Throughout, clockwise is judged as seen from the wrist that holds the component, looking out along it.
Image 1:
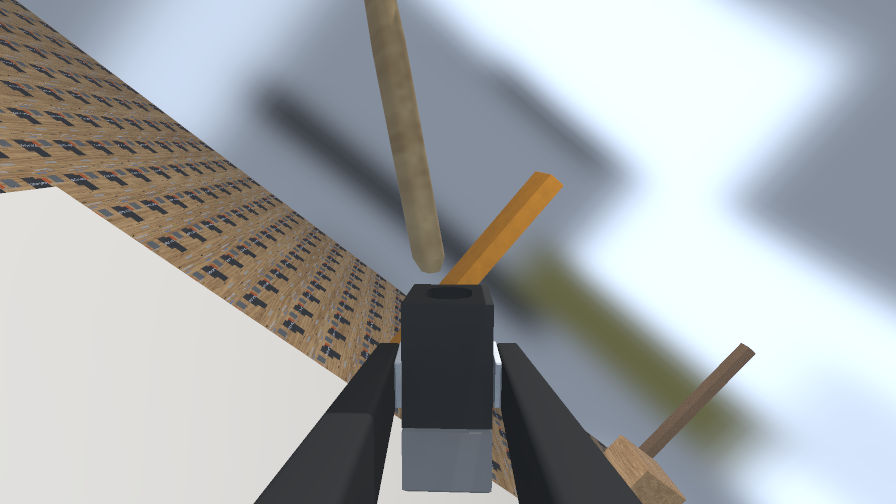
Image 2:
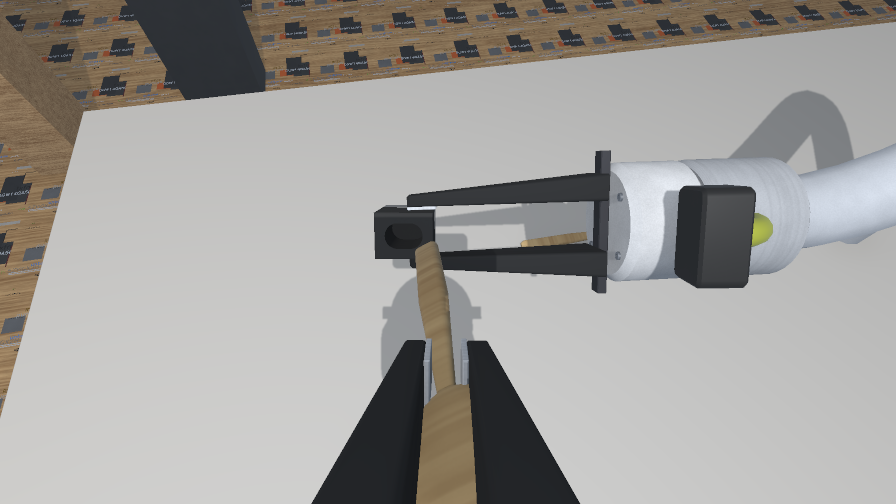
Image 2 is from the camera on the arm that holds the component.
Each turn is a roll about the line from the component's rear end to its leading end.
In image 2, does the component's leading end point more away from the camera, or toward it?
away

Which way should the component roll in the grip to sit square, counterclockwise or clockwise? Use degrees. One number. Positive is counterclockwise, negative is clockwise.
-28

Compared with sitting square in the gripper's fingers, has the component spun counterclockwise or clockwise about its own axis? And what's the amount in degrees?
28 degrees counterclockwise
